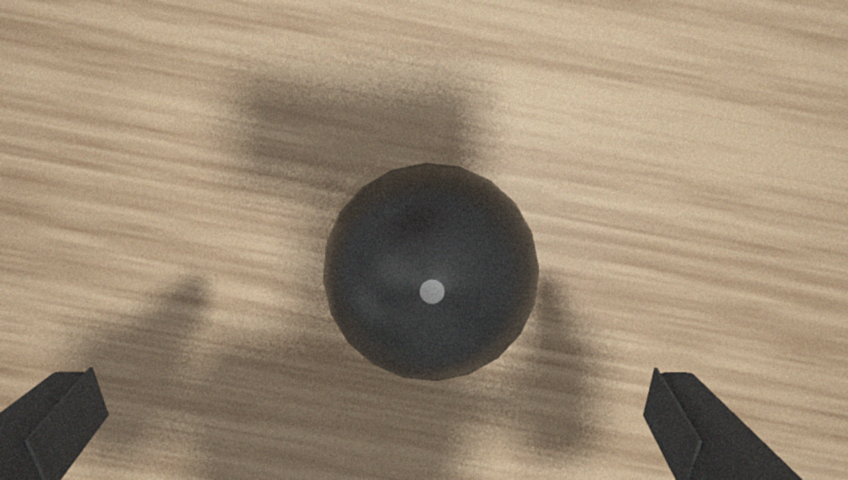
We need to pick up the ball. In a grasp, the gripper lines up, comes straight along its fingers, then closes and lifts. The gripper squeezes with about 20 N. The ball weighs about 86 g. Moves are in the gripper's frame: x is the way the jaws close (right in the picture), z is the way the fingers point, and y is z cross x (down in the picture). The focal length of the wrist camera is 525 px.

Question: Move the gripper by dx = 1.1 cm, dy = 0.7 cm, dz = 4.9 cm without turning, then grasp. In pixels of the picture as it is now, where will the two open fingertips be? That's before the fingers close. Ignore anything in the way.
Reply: [241, 289] and [617, 289]

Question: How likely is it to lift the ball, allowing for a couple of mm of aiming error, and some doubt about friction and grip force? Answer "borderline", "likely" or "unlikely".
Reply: borderline
